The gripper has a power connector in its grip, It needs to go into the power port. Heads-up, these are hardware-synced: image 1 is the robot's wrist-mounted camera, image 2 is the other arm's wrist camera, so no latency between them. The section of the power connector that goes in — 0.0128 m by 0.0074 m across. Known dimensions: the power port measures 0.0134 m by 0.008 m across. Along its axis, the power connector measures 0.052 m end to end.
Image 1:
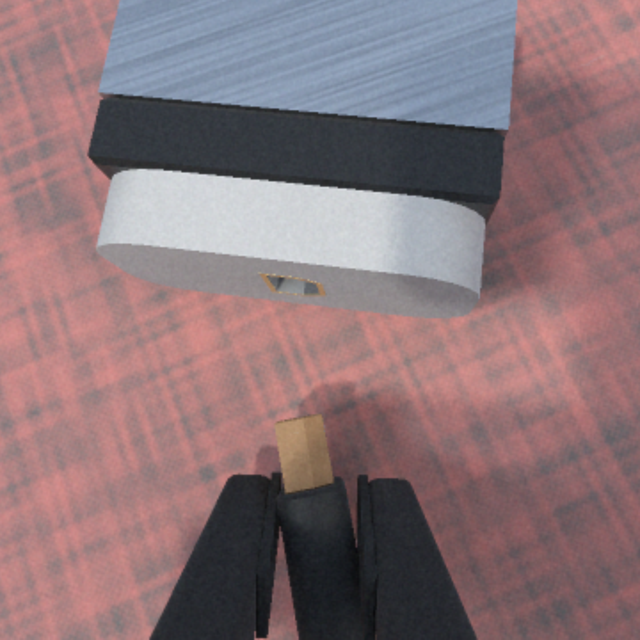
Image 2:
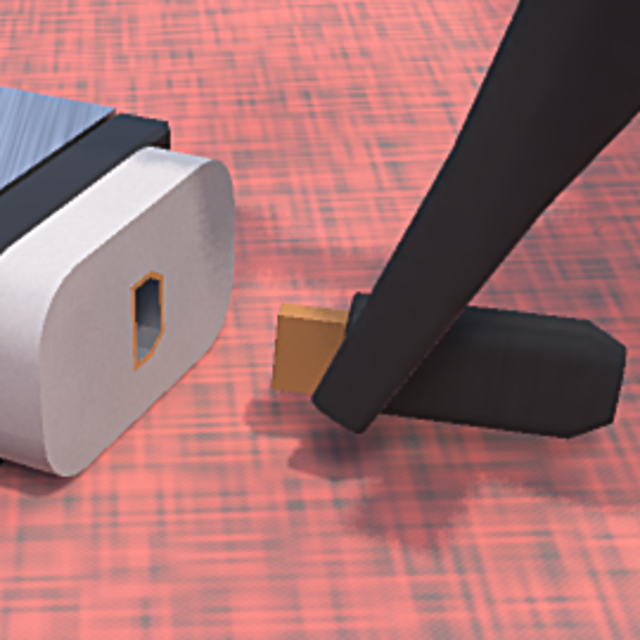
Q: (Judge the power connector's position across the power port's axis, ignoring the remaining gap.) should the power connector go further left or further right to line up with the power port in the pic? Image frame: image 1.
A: further left

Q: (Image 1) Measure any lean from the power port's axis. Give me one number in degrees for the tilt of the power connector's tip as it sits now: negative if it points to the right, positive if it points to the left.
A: +18°
